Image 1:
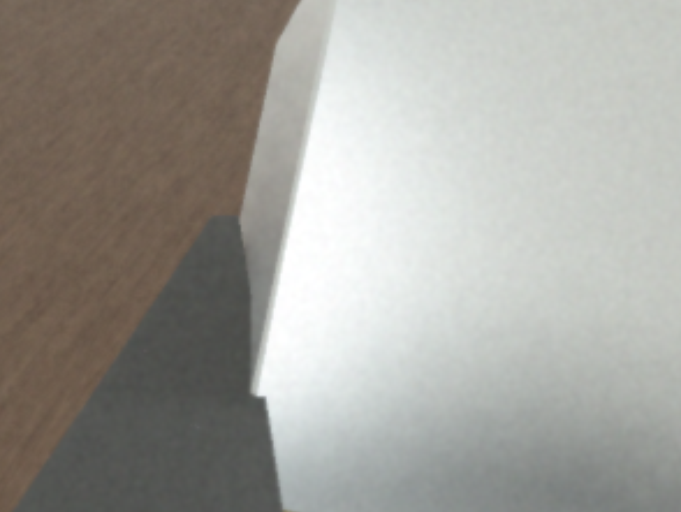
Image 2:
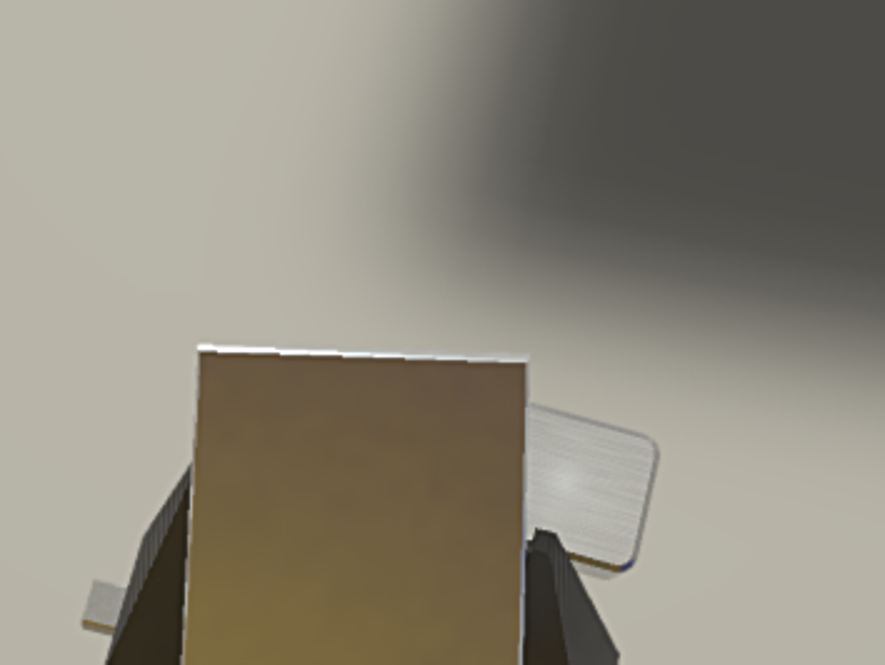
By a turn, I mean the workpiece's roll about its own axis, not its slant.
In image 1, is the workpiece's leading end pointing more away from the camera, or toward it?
Away
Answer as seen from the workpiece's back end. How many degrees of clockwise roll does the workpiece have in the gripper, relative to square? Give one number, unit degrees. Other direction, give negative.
11
